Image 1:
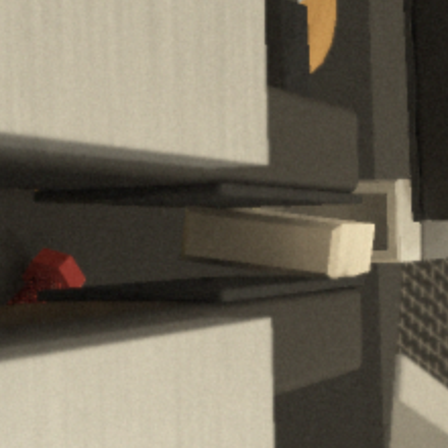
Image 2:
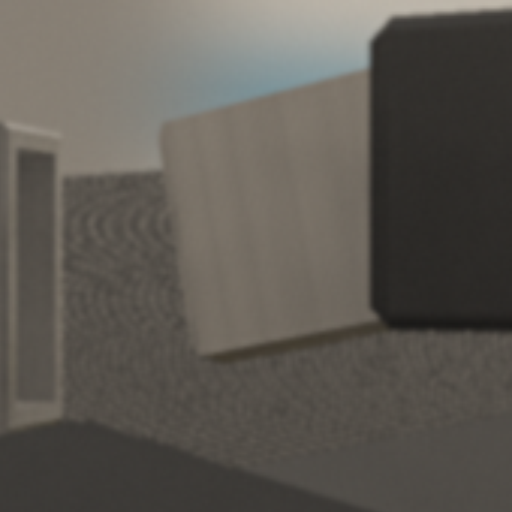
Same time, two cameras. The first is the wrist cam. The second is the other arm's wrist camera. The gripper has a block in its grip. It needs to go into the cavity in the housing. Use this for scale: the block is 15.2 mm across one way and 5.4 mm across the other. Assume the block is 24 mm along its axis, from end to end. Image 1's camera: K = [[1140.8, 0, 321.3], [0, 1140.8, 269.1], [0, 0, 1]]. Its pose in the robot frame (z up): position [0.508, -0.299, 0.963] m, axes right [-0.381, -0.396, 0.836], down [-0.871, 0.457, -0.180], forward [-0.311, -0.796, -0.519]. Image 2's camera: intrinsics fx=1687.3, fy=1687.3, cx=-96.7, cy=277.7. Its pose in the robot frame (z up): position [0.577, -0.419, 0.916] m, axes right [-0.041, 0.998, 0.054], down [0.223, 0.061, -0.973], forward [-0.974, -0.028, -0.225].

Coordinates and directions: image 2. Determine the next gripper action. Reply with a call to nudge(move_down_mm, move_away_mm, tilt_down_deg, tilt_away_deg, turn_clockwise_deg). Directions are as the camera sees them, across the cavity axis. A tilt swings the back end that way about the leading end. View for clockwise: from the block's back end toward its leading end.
nudge(2.0, -2.0, 12, -1, -8)
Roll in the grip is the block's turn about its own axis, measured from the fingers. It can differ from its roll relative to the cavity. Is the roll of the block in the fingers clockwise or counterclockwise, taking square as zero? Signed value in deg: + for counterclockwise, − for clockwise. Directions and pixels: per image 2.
-8.4
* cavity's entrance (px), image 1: [322, 222]
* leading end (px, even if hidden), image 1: [307, 239]
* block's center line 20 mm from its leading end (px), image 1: [268, 242]
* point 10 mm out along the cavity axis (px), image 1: [289, 222]
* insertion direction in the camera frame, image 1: [0.39, -0.04, 0.92]
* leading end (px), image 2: [184, 246]
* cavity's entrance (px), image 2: [36, 278]
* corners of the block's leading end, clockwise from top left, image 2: [157, 137], [177, 151], [211, 354], [192, 348]
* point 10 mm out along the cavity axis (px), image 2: [184, 278]
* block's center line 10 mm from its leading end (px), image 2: [338, 210]
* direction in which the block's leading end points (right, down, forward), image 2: [-0.88, 0.21, 0.43]
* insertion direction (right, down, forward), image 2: [-0.89, 0.00, 0.45]
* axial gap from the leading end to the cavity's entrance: 9.4 mm
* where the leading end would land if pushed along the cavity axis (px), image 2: [47, 247]
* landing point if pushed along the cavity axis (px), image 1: [338, 238]
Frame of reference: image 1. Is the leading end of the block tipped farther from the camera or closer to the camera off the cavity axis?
farther
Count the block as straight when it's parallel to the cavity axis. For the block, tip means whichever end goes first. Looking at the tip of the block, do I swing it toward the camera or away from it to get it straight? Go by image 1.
Toward
